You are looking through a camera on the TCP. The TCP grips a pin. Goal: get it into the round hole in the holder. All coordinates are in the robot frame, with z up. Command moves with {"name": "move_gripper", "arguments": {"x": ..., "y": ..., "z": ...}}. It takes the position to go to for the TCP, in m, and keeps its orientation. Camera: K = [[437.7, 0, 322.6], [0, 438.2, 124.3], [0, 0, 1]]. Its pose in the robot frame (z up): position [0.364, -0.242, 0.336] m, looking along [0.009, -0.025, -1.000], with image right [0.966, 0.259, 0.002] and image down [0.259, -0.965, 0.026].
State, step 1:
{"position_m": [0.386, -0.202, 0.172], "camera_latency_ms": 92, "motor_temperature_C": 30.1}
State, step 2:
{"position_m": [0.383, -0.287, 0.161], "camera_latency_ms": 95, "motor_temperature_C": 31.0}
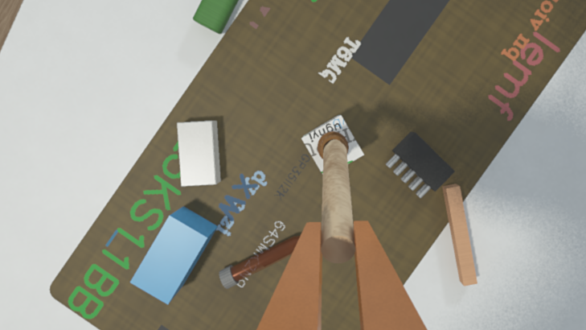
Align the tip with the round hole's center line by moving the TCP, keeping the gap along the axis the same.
{"name": "move_gripper", "arguments": {"x": 0.384, "y": -0.291, "z": 0.161}}
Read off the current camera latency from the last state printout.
95 ms
